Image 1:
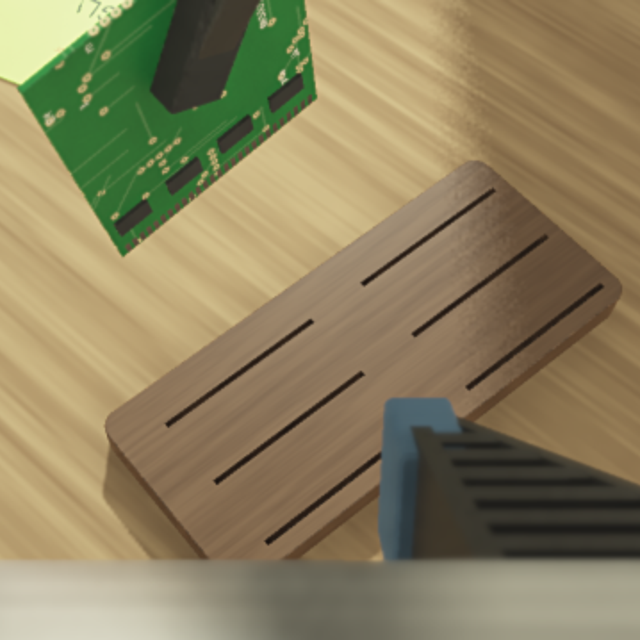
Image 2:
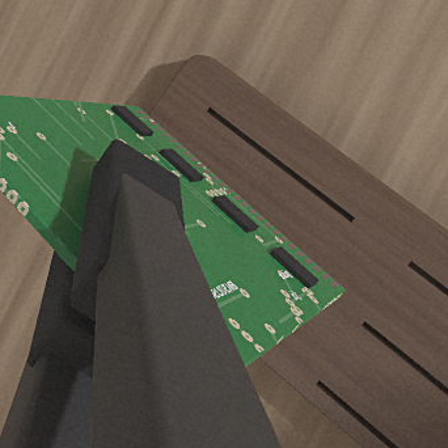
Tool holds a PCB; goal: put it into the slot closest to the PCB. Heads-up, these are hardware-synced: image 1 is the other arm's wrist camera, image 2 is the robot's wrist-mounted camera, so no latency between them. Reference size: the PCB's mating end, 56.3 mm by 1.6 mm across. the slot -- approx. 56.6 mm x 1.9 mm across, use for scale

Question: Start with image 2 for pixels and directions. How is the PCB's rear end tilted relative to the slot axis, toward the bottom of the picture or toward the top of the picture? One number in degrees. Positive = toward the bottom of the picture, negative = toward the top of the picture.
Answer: -3.4
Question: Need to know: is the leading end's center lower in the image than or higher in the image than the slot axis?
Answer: Higher
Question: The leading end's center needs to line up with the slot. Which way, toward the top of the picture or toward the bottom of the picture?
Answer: Down
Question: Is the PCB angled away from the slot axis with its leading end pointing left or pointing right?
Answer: Right
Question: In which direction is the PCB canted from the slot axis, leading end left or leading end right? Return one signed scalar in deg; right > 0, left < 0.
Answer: +11.9
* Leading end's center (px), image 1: (218, 176)
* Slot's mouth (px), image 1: (240, 372)
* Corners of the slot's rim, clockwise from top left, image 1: (165, 422), (309, 319), (313, 323), (169, 427)
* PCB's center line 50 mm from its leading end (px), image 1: (174, 47)
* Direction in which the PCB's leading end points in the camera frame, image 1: [0.17, 0.24, 0.96]
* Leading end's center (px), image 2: (230, 193)
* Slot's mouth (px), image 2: (278, 162)
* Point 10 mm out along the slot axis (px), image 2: (274, 165)
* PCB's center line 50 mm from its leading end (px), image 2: (110, 213)
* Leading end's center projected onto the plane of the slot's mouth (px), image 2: (277, 154)
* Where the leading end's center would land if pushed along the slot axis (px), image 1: (232, 370)
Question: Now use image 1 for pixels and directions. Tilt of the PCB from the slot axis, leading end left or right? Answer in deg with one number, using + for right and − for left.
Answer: +6.9
